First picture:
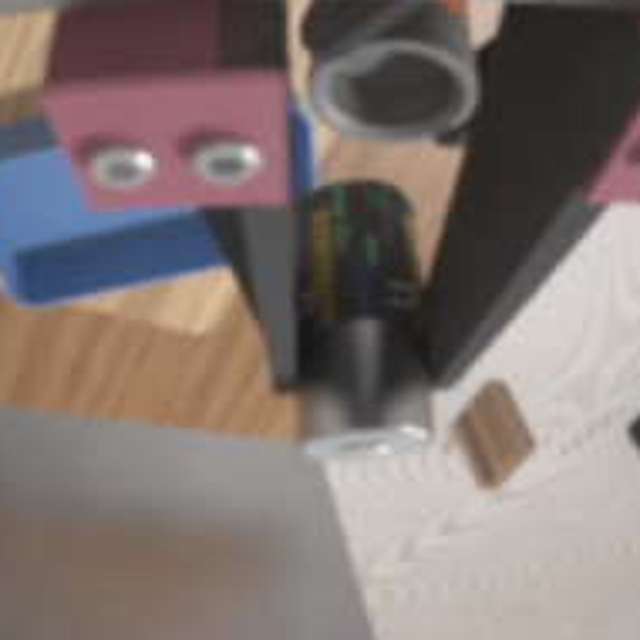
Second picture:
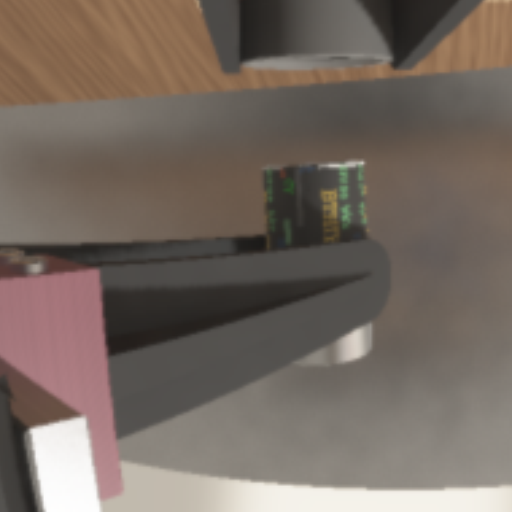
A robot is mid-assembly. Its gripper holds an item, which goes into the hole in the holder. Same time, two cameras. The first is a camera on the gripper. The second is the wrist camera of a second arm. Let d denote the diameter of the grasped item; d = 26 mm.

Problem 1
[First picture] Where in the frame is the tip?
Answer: [351, 210]
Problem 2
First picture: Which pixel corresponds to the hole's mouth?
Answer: [391, 98]
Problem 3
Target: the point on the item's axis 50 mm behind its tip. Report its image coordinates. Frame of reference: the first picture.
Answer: [366, 448]
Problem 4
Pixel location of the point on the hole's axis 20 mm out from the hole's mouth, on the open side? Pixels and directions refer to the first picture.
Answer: [393, 175]
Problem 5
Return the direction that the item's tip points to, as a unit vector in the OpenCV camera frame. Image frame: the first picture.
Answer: [-0.02, -0.94, 0.35]
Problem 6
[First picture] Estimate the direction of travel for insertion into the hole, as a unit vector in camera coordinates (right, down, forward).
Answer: [0.05, -0.95, 0.32]
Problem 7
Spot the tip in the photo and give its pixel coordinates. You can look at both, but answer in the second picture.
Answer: [312, 163]
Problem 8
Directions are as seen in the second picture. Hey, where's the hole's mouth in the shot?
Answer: [317, 63]
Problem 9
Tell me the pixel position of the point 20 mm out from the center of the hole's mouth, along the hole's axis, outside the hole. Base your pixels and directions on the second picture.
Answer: [319, 146]
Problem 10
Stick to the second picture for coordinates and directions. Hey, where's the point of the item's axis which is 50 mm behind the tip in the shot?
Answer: [322, 349]
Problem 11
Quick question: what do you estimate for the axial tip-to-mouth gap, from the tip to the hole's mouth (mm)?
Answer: 24.9 mm
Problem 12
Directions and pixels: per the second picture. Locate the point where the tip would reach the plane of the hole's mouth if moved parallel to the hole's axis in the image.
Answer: [310, 67]
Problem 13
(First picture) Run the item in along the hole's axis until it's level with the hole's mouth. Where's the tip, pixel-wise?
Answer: [353, 114]
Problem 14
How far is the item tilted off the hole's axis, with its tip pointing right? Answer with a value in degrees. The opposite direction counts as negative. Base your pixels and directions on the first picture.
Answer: -5
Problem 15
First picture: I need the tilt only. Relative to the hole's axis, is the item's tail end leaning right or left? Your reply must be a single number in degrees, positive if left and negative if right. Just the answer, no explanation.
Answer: -5
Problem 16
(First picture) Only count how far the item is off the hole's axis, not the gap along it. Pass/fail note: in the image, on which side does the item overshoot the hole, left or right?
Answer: Left
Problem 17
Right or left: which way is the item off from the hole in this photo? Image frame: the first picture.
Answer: It's off to the left.
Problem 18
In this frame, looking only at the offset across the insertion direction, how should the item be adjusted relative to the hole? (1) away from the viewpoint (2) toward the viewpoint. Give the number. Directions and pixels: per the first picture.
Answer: 2
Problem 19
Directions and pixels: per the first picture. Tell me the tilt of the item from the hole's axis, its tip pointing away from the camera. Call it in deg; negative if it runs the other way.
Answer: +1
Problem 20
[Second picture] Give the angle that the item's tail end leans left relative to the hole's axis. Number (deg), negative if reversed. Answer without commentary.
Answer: -2
